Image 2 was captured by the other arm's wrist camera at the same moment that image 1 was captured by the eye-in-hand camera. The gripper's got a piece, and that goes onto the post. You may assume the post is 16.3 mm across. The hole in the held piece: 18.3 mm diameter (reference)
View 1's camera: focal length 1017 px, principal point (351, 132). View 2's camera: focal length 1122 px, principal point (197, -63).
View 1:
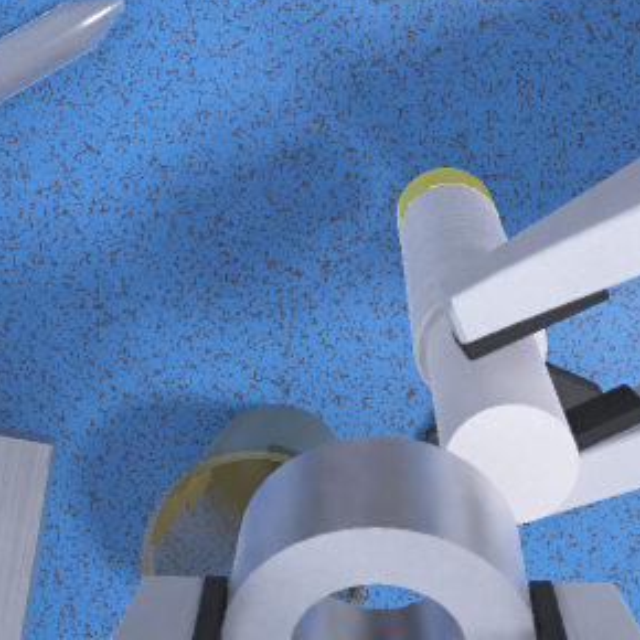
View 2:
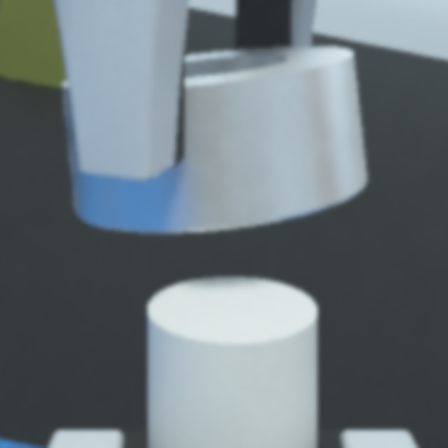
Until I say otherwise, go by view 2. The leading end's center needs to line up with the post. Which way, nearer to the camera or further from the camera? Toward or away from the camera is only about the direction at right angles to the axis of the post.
Nearer

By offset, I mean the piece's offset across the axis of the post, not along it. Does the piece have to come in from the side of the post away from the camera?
Yes

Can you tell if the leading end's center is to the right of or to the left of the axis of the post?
Left

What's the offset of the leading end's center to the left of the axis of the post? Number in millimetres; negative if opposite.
1.2

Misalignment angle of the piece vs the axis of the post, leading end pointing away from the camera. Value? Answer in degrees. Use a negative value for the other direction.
-4

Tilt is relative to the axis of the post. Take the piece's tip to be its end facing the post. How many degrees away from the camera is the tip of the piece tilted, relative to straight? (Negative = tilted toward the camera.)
-4°

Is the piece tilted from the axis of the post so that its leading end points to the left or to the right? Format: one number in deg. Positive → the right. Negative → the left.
6

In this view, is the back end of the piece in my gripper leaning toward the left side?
Yes
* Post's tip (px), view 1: (511, 465)
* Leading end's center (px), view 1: (378, 549)
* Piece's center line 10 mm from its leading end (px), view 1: (378, 619)
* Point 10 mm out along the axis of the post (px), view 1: (524, 516)
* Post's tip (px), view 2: (232, 308)
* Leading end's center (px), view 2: (220, 193)
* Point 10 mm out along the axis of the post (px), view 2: (232, 205)
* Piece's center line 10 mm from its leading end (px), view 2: (211, 104)
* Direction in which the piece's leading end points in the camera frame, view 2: [0.11, 0.99, -0.01]
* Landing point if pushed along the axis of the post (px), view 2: (220, 247)
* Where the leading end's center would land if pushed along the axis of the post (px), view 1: (377, 516)

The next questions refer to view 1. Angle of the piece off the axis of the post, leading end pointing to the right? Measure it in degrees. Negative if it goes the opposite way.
3

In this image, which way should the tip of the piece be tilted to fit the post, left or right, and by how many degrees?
Left, 3 degrees
